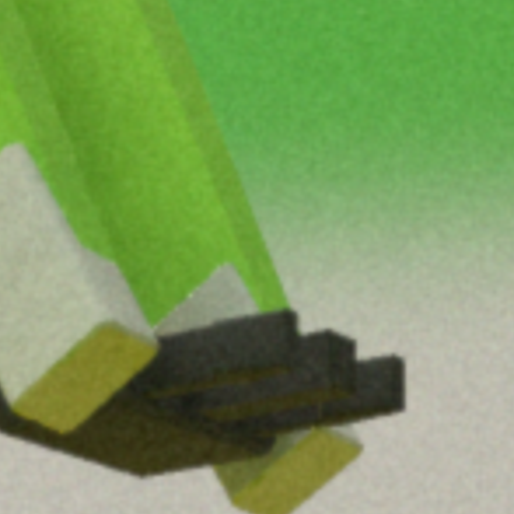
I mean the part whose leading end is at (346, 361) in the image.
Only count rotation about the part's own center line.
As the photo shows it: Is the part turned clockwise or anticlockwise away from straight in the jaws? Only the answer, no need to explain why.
anticlockwise
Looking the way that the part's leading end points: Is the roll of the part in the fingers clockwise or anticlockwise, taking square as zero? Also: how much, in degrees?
4° clockwise
